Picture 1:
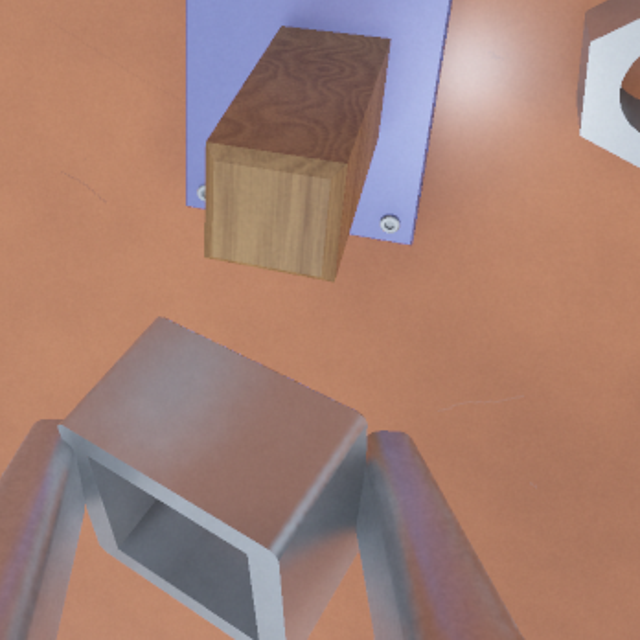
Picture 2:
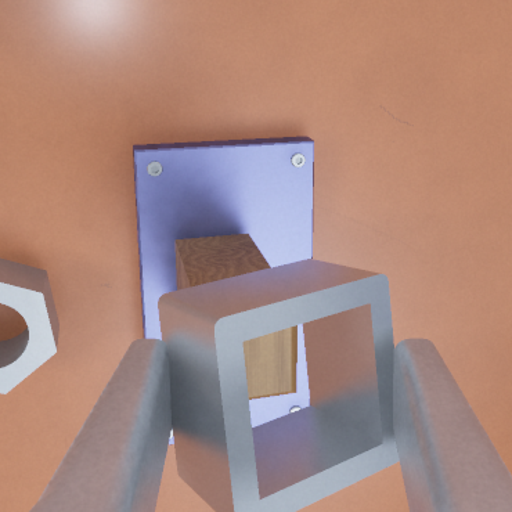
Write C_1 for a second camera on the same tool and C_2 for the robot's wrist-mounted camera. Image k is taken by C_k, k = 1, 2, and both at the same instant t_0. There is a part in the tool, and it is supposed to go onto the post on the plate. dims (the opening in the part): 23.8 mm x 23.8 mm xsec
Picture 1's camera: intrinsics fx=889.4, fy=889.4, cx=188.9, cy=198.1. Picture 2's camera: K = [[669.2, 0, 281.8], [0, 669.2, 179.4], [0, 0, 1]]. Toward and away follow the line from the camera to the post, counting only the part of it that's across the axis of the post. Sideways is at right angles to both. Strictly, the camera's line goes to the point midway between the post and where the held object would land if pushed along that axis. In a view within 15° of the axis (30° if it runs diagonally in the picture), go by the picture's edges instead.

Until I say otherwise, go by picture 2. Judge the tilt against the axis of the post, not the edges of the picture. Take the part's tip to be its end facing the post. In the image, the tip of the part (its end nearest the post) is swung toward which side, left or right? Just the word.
left
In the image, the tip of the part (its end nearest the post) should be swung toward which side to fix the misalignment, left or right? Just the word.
right
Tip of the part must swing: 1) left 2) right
2
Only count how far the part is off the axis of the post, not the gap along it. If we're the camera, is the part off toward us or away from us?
toward us
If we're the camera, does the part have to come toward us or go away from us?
away from us
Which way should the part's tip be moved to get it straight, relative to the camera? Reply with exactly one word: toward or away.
toward
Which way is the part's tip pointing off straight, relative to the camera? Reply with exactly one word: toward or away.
away
